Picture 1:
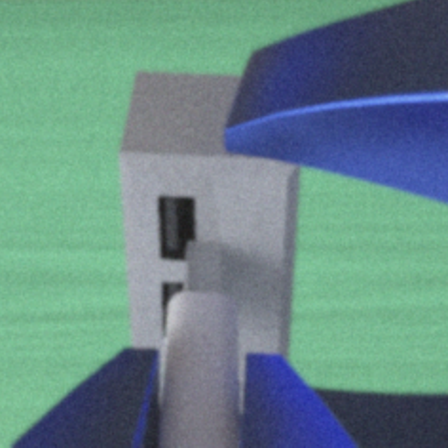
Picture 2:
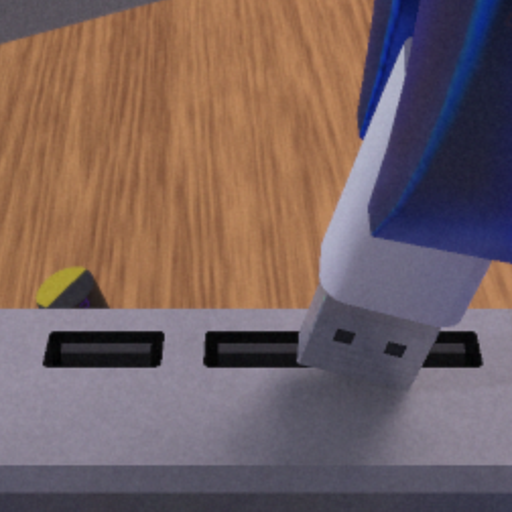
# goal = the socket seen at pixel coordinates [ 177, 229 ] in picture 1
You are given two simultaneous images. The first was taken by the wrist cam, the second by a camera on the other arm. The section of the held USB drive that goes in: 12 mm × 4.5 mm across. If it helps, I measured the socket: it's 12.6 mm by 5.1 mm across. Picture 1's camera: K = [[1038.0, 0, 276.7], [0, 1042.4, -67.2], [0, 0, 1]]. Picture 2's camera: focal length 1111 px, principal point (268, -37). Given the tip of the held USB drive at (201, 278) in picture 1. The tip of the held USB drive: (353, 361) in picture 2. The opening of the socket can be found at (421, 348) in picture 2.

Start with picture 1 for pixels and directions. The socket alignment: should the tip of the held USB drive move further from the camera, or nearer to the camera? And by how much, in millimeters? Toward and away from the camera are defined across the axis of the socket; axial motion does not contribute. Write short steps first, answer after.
Picture 1: leading end at (201, 278), socket at (177, 229)
Picture 2: leading end at (353, 361), socket at (421, 348)
Let g be the gap along the axis, d the offset away from picture 1's camera, and s the offset to the right in picture 1
s ≈ 4.0 mm
In picture 1 it looks 6.0 mm out along the axis: 0.75 g + 0.66 d - 0.01 s = 6.0
In picture 2 it looks -6.8 mm across the axis (right is positive): -1.0 d + 0.09 s = -6.8
Solving: g = 1.8 mm, d = 7.2 mm
Answer: 7.2 mm nearer
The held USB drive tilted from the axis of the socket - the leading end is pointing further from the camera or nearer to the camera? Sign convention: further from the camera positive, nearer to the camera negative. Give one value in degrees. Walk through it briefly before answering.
If it were straight, the held USB drive would be seen about 51° from end-on
It's seen about 36° from end-on
Its back end leans 51 - 36 = 15° nearer to the camera, so its leading end points further from the camera
Answer: +15
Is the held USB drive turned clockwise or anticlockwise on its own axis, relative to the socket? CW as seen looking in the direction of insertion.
clockwise
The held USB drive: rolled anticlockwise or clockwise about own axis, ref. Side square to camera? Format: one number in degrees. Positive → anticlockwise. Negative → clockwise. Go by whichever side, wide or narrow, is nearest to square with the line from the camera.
-4
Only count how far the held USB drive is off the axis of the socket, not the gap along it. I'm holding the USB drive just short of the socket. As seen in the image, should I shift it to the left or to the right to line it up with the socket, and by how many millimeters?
To the left, 4.0 mm
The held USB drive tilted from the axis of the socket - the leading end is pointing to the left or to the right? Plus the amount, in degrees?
3° left
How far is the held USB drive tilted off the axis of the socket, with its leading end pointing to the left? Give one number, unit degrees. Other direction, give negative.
+3
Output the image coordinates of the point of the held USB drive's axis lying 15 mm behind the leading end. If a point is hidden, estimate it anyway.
(199, 354)
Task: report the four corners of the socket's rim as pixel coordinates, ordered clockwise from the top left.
(157, 195), (195, 196), (196, 261), (159, 260)
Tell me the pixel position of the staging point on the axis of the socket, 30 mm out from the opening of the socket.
(148, 442)
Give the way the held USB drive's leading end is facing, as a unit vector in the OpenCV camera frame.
[-0.06, -0.31, 0.95]
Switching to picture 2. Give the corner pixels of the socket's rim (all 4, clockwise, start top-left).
(360, 330), (476, 330), (484, 367), (364, 367)
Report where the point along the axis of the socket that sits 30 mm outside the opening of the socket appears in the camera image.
(441, 118)
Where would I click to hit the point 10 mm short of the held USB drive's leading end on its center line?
(383, 296)
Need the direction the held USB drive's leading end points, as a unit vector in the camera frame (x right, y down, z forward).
[-0.26, 0.82, 0.51]
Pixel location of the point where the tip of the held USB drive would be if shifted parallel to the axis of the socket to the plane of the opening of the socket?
(352, 373)
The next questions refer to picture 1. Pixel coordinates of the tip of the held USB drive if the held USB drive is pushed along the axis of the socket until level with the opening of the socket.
(202, 268)
